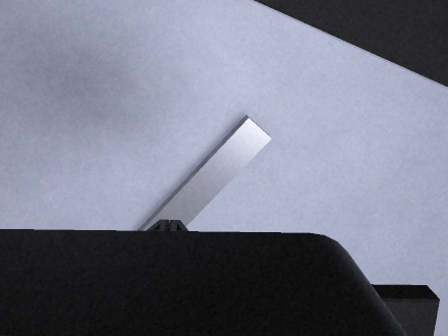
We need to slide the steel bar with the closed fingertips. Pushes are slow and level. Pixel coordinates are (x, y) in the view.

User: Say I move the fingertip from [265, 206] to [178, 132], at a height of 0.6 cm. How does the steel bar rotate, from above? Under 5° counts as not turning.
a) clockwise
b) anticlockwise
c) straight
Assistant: b
